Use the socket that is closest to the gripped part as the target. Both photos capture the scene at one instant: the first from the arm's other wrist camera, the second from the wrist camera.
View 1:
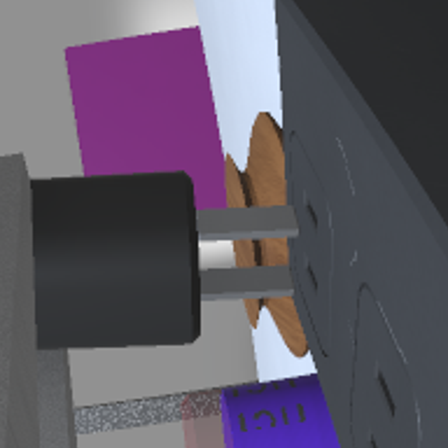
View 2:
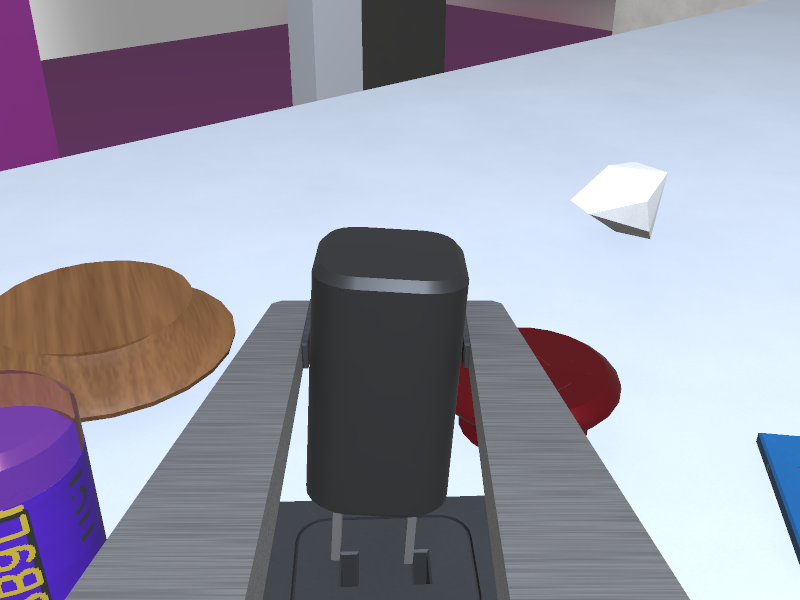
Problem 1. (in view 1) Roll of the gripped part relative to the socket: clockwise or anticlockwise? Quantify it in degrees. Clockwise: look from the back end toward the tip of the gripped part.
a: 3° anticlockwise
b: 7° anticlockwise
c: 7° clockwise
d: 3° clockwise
d
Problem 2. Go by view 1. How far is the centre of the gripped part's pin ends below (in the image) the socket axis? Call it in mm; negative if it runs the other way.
1
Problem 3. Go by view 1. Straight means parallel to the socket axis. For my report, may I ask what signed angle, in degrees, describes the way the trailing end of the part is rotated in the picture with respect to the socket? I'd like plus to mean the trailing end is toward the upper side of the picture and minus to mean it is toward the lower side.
+6°
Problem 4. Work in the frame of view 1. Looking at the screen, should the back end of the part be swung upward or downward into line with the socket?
downward
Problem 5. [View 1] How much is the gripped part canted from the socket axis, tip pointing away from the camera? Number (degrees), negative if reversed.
-1
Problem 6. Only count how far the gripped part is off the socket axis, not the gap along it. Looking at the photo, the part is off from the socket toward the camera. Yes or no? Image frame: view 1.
No
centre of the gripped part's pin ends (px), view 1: (295, 251)
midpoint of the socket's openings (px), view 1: (310, 244)
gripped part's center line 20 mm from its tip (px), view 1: (174, 257)
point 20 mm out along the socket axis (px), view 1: (189, 264)
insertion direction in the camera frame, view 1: [0.98, -0.15, -0.12]
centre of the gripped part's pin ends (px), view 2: (372, 551)
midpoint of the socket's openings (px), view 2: (384, 567)
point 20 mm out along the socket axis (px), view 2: (383, 478)
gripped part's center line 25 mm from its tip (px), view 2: (380, 430)
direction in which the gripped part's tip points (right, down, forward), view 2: [-0.06, 0.92, 0.39]
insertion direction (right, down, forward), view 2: [0.00, 0.88, 0.47]
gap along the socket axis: 2 mm
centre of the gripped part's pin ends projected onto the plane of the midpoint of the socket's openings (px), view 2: (372, 561)
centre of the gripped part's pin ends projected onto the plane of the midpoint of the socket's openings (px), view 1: (308, 249)
